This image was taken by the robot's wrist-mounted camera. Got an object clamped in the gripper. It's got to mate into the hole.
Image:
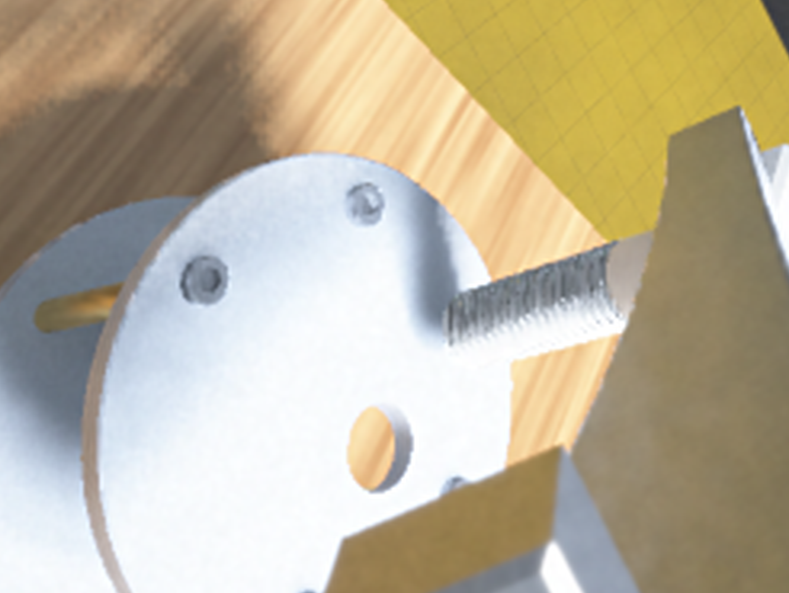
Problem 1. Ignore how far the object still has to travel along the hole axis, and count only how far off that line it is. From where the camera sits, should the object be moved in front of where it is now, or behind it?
in front
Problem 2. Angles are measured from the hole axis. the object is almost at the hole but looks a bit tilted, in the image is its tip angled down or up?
its tip is angled down.
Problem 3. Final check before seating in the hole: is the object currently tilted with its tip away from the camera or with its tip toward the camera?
It is tilted with its tip 2° away from the camera.
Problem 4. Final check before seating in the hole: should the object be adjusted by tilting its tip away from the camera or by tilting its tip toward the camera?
It should be adjusted by tilting its tip 2° toward the camera.
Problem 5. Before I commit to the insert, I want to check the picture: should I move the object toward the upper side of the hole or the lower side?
Move it toward the lower side in the picture.
